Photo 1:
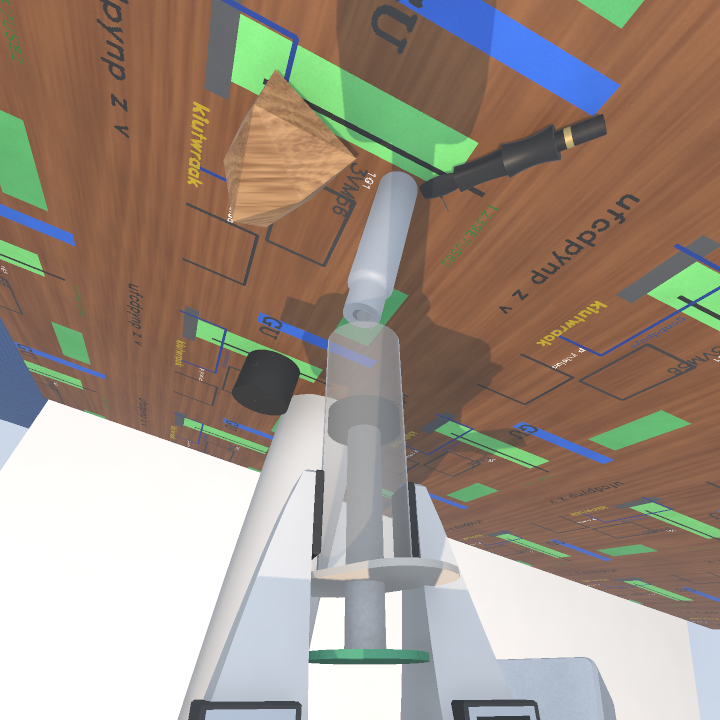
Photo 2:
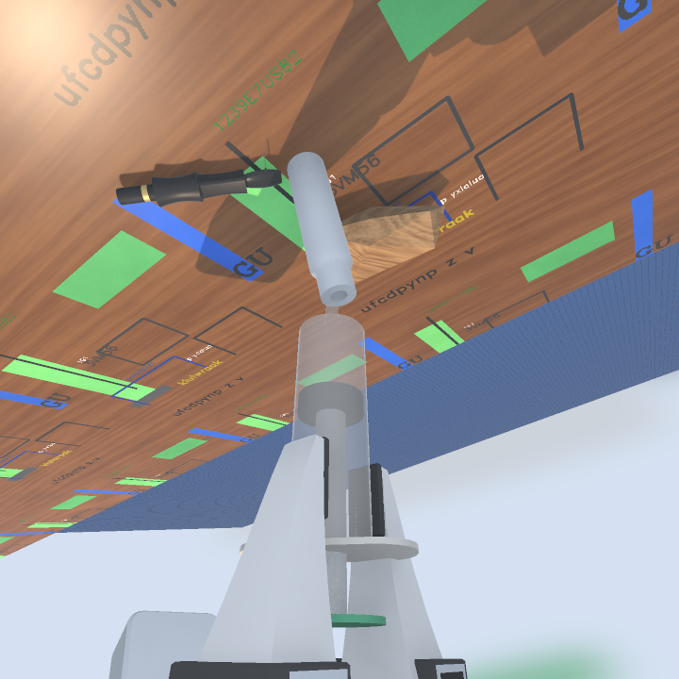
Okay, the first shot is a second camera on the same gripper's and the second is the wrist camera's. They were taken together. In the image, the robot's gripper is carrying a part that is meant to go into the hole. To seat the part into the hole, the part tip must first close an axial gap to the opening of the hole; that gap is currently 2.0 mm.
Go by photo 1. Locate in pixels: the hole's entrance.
[361, 315]

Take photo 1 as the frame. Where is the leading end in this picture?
[363, 314]

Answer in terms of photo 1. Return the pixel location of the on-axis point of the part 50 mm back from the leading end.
[364, 454]

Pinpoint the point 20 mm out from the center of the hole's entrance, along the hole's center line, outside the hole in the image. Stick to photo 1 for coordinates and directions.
[347, 363]

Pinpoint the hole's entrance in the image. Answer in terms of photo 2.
[338, 296]

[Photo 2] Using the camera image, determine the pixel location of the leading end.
[332, 305]

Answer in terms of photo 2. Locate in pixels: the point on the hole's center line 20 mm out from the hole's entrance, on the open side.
[351, 343]

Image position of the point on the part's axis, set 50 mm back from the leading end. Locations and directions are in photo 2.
[330, 435]

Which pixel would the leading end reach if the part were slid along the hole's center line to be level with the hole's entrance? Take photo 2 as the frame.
[330, 301]

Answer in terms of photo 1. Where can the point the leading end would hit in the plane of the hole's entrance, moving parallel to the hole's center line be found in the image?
[364, 309]

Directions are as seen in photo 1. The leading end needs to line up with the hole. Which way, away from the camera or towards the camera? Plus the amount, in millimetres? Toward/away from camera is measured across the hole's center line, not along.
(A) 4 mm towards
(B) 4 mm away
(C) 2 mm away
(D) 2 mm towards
B

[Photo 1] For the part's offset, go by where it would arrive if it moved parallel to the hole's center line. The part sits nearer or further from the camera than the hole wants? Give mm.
Nearer, 4 mm.

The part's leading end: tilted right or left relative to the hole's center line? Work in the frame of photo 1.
Left

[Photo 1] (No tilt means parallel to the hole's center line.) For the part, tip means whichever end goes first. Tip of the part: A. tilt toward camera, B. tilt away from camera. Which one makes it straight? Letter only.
A
